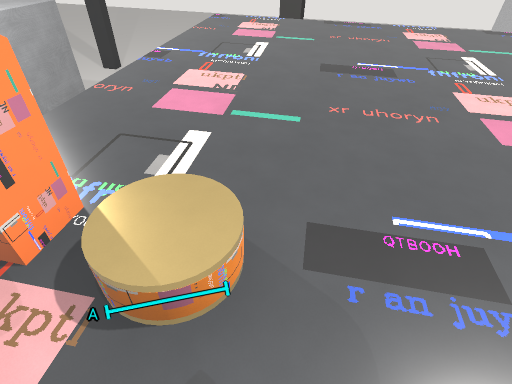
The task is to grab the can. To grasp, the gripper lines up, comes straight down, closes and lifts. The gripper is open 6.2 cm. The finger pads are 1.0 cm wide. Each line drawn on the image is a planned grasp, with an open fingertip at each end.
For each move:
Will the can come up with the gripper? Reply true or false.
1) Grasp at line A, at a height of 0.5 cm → false
